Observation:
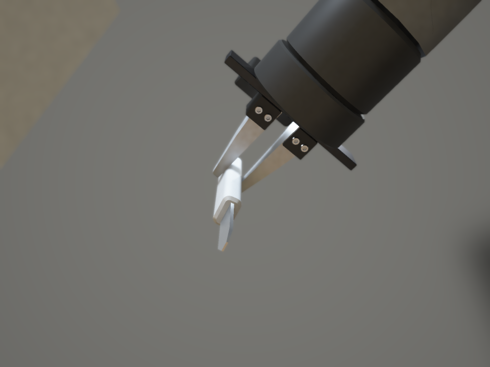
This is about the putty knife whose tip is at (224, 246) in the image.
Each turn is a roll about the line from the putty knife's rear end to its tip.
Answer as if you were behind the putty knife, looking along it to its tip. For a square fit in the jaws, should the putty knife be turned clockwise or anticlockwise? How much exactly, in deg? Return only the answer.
14 degrees anticlockwise

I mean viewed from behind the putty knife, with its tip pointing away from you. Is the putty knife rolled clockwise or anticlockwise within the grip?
clockwise

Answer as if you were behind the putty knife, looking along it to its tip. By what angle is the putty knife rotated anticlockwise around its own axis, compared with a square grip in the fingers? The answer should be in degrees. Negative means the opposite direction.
-14

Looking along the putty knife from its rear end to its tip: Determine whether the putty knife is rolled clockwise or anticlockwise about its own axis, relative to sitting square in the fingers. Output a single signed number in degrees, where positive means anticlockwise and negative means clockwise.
-14

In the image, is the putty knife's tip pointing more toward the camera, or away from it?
toward
